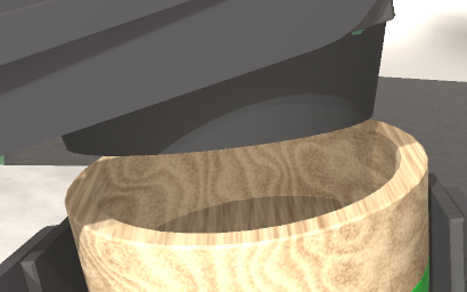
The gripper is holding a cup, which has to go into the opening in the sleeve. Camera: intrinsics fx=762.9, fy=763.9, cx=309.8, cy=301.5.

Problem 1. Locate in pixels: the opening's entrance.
x=246, y=166

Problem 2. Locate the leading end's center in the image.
x=221, y=127

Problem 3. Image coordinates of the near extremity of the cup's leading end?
x=223, y=149

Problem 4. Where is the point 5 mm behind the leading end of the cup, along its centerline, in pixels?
x=217, y=96

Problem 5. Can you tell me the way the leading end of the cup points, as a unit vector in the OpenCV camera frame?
[0.09, 0.94, 0.34]

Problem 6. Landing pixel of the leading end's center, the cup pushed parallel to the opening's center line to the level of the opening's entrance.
x=228, y=171

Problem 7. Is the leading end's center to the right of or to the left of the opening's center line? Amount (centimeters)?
left, 0.32 cm

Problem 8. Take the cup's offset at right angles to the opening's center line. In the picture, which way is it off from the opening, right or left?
left

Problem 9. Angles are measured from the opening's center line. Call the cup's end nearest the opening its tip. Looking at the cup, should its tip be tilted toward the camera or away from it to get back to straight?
away

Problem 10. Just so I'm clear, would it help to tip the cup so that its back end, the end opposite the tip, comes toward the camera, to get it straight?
Yes

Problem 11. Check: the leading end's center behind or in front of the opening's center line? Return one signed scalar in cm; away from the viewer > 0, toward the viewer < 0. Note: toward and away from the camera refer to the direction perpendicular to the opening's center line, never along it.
-0.12

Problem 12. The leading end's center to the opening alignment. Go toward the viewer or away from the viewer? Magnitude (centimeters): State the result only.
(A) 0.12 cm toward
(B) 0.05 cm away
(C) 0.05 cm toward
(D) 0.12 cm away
D

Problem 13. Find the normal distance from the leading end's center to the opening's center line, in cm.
0.35 cm
